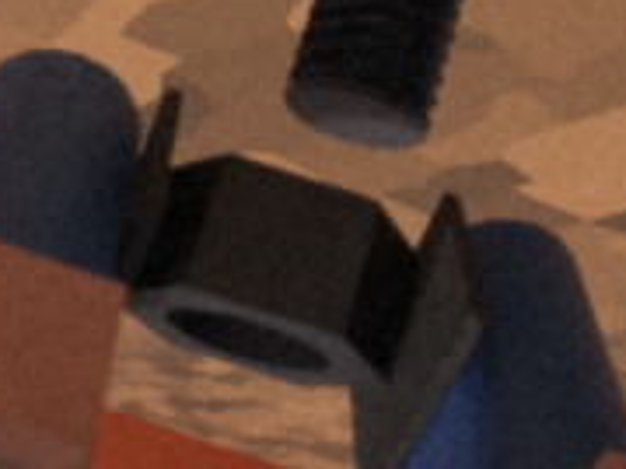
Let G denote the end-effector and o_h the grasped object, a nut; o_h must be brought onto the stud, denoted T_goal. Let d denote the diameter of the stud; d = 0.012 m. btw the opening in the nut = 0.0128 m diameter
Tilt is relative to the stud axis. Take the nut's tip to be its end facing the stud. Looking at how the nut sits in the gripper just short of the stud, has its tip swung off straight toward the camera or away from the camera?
Its tip has swung 2° away from the camera.

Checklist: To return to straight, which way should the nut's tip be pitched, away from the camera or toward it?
The tip should be pitched 2° toward the camera.

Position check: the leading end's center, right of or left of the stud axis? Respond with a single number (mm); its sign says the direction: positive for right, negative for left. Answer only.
-3

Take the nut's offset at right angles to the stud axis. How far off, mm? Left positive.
3 mm

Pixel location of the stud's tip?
[353, 119]

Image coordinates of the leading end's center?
[286, 214]

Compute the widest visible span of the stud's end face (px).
149

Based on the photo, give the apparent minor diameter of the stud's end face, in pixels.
52

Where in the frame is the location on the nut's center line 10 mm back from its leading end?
[248, 338]

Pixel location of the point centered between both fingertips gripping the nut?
[270, 241]

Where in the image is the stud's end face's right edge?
[425, 141]

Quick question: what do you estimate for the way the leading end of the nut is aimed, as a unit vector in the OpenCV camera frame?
[0.28, -0.91, 0.30]

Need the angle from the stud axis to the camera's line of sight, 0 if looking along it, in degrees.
70

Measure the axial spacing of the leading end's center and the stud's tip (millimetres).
9

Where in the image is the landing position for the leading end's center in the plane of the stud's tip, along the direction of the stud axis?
[318, 111]
